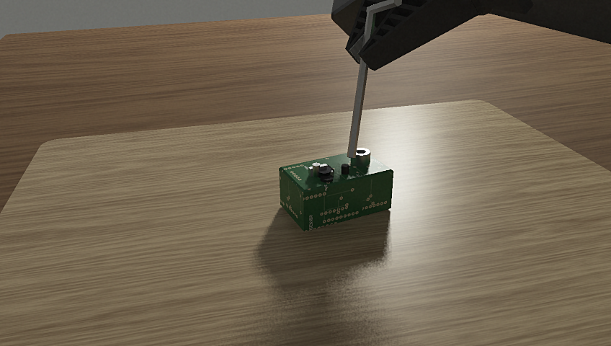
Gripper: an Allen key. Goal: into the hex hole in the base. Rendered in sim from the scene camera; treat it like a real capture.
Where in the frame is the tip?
(351, 157)
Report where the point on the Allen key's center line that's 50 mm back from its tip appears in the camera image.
(364, 60)
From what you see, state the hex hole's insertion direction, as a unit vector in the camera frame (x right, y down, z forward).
[0.01, 0.90, 0.44]
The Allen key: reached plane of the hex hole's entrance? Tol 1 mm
yes
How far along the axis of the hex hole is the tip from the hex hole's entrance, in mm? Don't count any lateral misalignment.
0.8 mm
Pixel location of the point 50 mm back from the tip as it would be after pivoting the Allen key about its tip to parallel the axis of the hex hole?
(353, 62)
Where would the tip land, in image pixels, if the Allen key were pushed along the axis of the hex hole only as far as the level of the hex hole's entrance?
(350, 159)
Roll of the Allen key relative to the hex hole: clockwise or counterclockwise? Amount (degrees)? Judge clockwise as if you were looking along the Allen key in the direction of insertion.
Can't tell exactly from this view: probably between 28.0° clockwise and 25.0° counterclockwise. A closer look or another angle would help.
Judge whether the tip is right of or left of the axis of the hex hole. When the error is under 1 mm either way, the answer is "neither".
left
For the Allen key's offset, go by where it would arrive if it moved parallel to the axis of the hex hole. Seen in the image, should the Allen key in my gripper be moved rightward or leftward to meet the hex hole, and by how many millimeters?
Rightward, 5.0 mm
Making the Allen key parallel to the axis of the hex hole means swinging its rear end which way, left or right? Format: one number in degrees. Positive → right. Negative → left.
-6.2
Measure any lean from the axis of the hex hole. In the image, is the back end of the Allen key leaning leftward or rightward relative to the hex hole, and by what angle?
Rightward, 6.2°
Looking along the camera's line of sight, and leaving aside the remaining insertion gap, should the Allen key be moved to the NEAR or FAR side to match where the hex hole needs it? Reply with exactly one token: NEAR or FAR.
FAR
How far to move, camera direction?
10.1 mm away from the camera.
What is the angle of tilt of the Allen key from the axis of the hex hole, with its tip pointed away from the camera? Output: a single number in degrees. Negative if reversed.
-20.2
